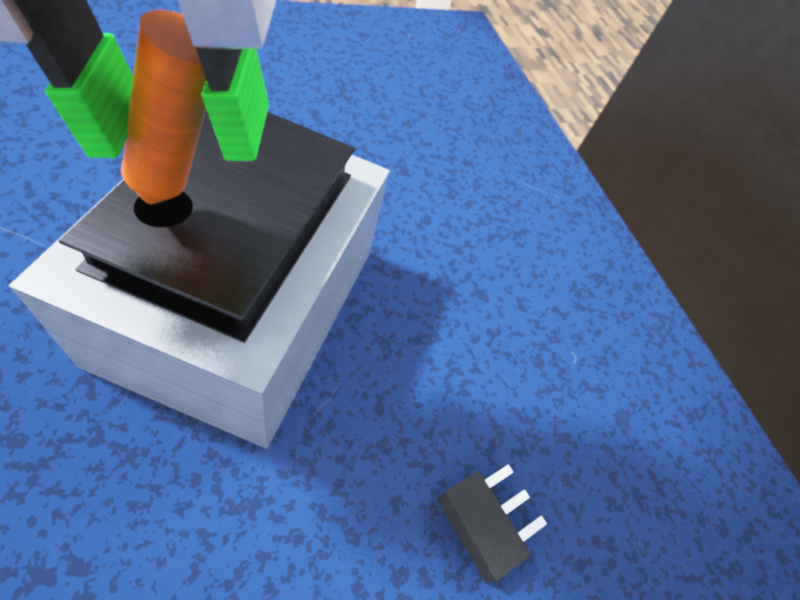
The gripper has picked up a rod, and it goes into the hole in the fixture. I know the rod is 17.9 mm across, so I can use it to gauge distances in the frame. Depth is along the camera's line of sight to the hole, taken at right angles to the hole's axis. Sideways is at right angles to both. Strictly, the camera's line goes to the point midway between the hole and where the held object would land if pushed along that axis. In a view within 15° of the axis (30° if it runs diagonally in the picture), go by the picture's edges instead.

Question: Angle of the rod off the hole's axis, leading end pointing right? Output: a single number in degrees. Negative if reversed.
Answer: -17

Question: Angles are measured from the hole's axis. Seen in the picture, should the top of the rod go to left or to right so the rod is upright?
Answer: left

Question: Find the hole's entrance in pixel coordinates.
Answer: (163, 206)

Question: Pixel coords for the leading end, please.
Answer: (150, 198)

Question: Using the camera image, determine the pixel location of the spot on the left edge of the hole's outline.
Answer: (133, 212)

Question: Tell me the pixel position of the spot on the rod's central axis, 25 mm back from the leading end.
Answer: (161, 142)

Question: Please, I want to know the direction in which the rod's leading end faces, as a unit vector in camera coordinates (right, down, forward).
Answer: [-0.50, 0.49, 0.71]
